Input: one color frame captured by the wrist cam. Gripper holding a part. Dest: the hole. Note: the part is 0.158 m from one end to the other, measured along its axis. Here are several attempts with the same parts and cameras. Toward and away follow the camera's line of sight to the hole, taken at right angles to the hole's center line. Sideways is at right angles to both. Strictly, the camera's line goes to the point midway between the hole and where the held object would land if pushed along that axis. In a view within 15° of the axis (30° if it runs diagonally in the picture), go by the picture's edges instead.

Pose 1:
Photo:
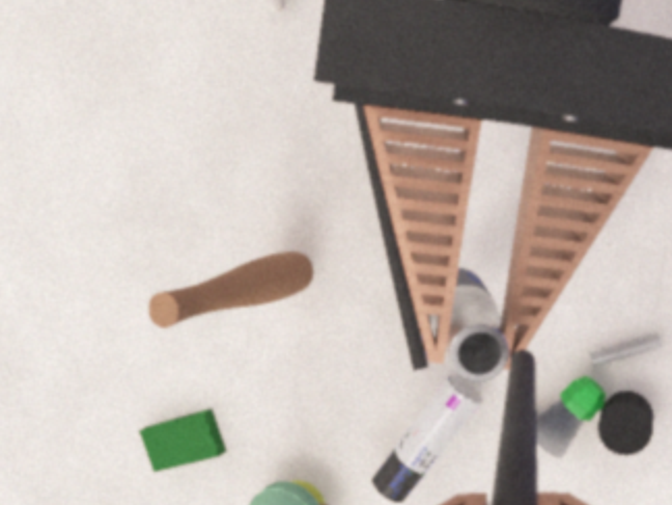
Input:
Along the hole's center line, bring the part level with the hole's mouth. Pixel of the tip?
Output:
(521, 359)

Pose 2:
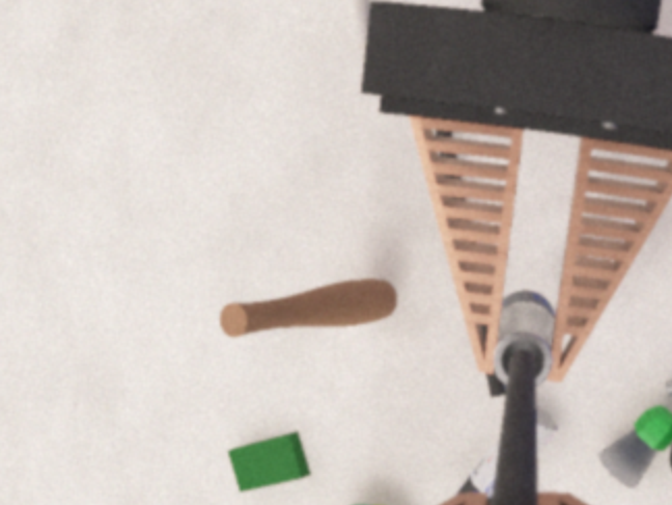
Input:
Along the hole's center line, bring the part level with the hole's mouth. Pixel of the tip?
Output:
(522, 361)

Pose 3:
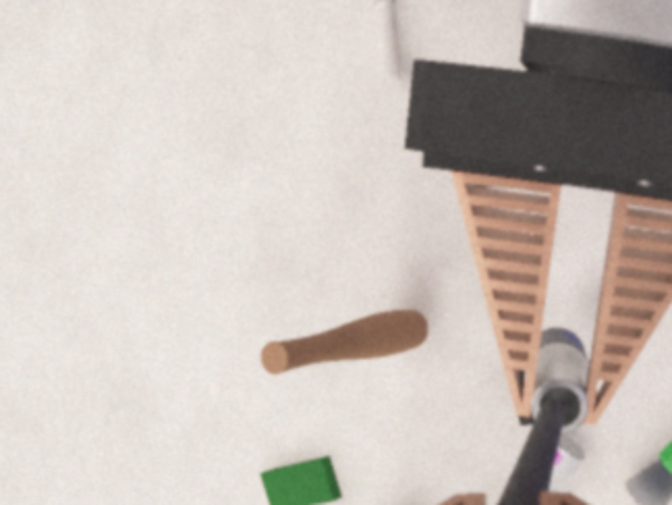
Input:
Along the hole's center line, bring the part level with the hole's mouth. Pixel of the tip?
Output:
(552, 402)

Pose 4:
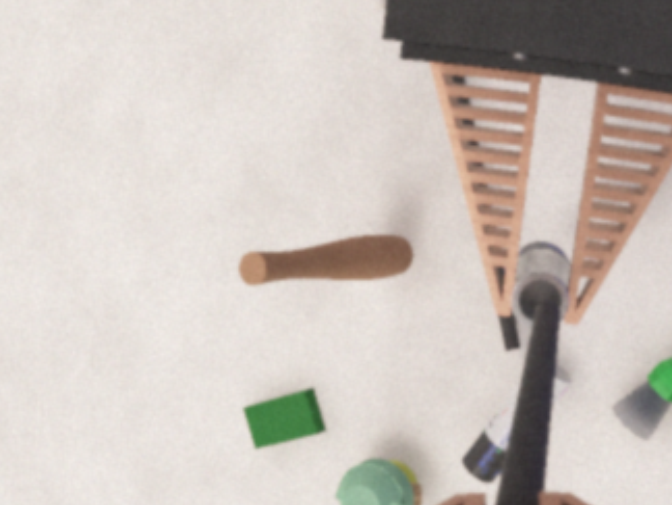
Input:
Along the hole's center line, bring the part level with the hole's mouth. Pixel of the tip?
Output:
(547, 307)

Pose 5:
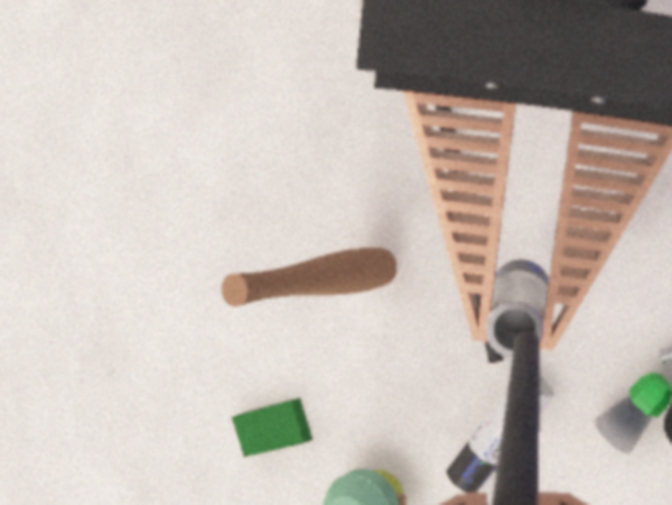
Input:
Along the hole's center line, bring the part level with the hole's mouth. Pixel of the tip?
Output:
(527, 337)

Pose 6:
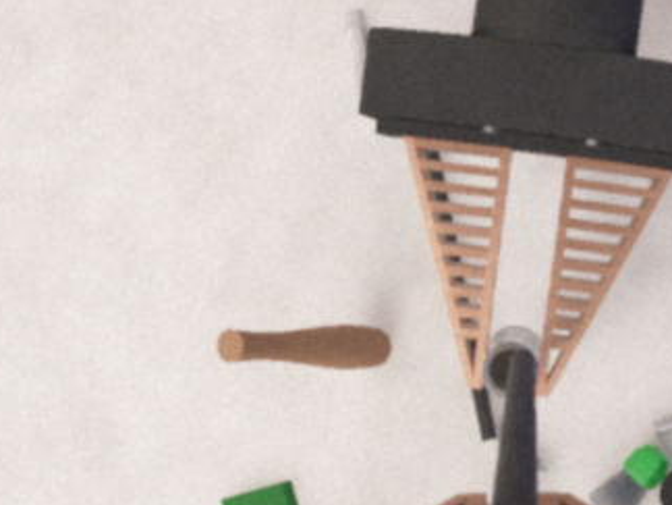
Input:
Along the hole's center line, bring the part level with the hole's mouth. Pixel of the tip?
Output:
(523, 360)

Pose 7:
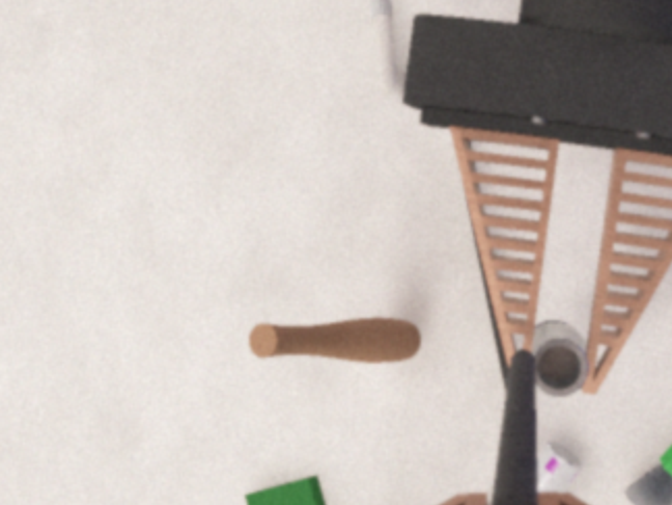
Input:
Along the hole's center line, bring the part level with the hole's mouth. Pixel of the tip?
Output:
(522, 361)

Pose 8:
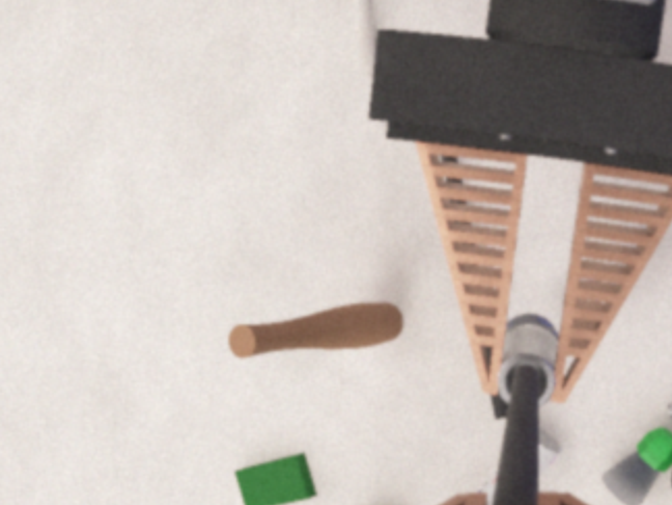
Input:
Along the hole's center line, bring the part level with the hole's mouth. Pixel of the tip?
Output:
(526, 374)
